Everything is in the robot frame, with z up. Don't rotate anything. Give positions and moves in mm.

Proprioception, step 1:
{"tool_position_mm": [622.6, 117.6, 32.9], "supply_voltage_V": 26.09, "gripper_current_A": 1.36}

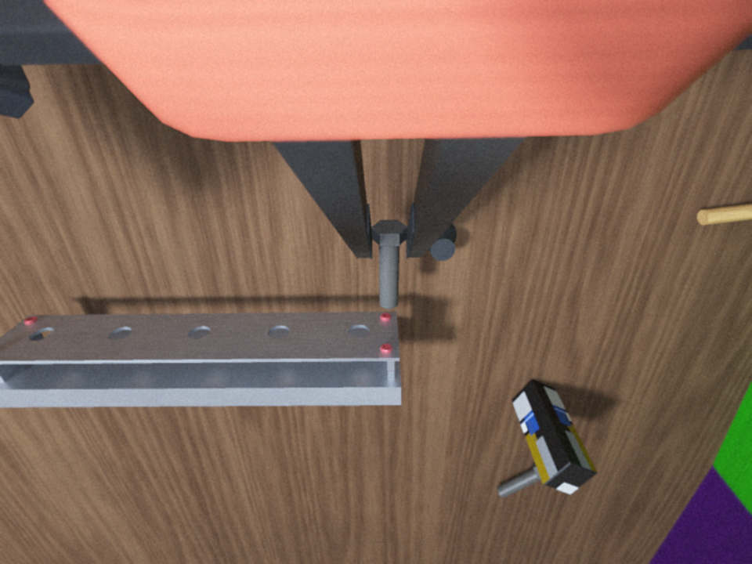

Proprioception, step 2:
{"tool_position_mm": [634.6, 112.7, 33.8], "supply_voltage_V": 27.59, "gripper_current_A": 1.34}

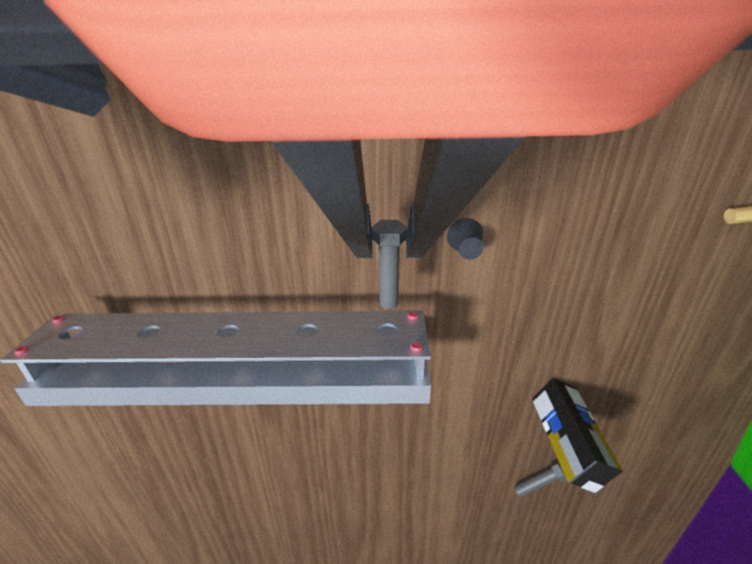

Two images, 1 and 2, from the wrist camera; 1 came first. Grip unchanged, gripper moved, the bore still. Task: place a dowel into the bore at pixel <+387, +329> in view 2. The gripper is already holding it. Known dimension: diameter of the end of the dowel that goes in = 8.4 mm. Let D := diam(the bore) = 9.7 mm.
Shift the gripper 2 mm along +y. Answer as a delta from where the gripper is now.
[0.0, 2.0, 0.0]
